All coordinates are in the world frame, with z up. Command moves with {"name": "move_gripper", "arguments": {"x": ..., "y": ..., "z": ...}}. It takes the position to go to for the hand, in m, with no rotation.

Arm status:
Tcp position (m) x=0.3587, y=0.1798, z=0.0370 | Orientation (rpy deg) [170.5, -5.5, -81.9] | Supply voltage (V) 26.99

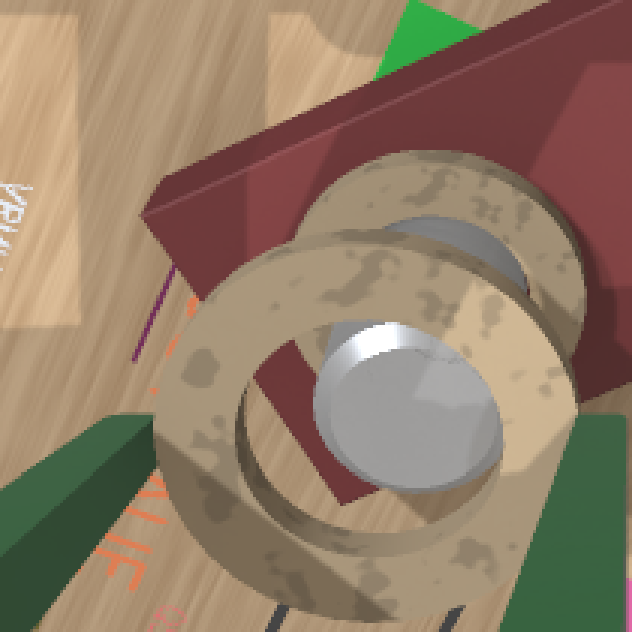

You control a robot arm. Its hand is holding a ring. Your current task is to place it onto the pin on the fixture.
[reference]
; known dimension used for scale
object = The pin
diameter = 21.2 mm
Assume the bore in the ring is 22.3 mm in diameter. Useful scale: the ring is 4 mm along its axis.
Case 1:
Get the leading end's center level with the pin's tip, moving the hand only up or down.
{"name": "move_gripper", "arguments": {"x": 0.3587, "y": 0.1798, "z": 0.0112}}
